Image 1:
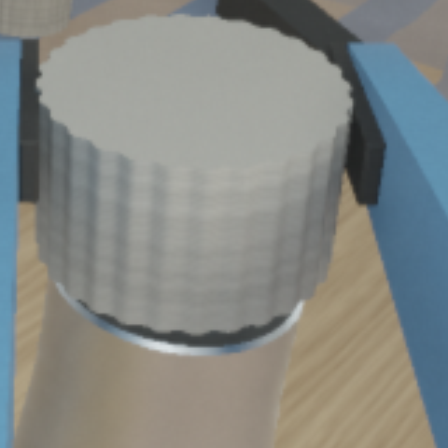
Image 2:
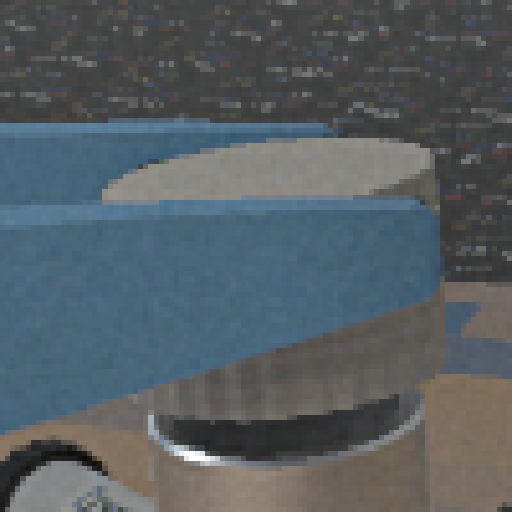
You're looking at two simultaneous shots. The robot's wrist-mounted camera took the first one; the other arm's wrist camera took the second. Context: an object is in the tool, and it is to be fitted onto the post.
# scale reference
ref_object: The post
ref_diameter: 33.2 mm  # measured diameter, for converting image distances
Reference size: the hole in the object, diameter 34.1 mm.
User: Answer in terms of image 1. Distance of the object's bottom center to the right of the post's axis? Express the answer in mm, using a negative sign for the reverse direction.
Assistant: -0.1
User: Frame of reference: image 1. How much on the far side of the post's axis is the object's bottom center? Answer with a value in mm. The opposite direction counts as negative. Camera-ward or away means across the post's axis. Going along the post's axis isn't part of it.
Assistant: 0.4
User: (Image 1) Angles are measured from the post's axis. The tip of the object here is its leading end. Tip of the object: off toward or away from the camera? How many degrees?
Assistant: Away, 2°
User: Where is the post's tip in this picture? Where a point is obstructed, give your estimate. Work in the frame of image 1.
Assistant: (177, 268)
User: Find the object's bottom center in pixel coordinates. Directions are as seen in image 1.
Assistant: (182, 239)
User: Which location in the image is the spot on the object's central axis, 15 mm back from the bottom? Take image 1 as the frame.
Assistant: (189, 140)
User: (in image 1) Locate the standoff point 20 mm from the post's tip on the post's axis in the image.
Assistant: (202, 136)
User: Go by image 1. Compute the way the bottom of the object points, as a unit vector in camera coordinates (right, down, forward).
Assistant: [-0.01, 0.87, 0.50]
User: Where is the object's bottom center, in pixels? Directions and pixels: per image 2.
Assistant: (286, 372)
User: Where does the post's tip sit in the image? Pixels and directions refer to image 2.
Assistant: (285, 407)
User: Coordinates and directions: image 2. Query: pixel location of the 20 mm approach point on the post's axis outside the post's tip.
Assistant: (274, 240)
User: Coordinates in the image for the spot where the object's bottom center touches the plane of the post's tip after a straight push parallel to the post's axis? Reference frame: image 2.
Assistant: (289, 406)
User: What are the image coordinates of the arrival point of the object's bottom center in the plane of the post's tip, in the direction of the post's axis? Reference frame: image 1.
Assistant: (177, 266)
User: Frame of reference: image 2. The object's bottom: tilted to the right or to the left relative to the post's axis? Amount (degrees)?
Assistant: 2° right
